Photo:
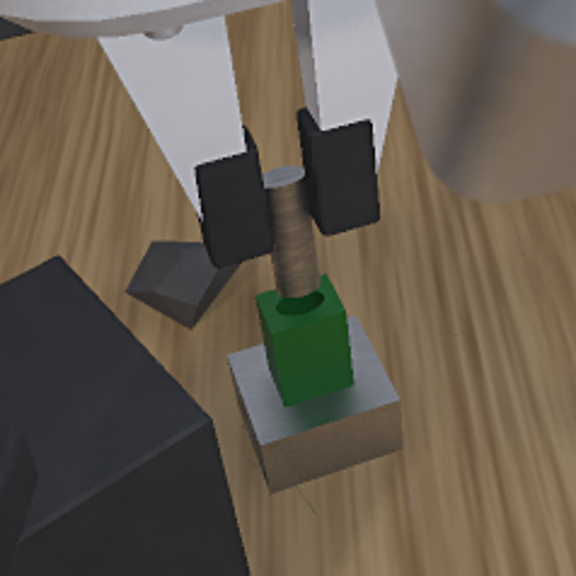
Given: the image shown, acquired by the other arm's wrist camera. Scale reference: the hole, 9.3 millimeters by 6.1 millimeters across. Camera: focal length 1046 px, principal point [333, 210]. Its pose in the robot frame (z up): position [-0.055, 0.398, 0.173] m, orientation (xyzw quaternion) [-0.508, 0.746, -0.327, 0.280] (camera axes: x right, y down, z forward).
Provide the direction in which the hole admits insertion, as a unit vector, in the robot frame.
[0.00, 0.00, -1.00]
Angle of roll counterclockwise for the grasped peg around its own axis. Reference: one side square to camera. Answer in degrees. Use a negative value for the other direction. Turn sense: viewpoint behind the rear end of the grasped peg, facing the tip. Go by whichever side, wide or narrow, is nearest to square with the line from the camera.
+12
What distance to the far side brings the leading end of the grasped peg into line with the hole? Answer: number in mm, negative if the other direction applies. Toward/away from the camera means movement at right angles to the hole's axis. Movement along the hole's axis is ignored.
0
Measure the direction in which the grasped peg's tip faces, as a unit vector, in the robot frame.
[0.00, -0.01, -1.00]
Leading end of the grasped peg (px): [298, 286]
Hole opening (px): [300, 302]
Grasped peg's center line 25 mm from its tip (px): [282, 181]
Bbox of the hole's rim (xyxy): [276, 290, 323, 315]
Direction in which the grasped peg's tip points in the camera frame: [0.09, 0.77, 0.63]
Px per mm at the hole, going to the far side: 3.7
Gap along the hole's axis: 4 mm
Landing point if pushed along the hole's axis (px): [300, 302]
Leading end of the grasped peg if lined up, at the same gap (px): [297, 287]
